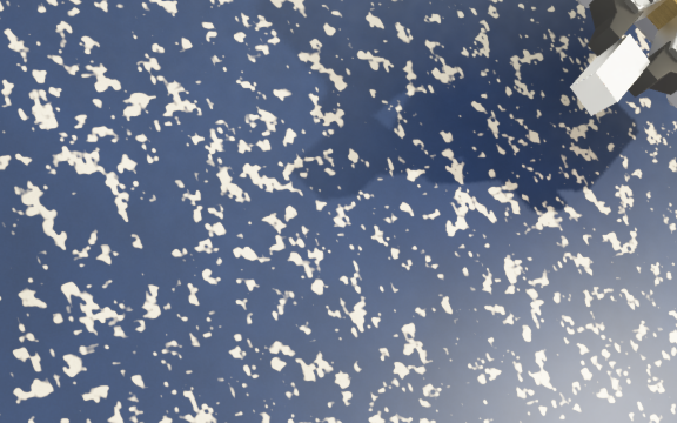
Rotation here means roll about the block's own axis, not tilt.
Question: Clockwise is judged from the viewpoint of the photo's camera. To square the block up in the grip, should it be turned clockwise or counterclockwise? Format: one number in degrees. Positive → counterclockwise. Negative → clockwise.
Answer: 7
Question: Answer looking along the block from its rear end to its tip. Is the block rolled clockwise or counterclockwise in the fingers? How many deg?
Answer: Counterclockwise, 7°
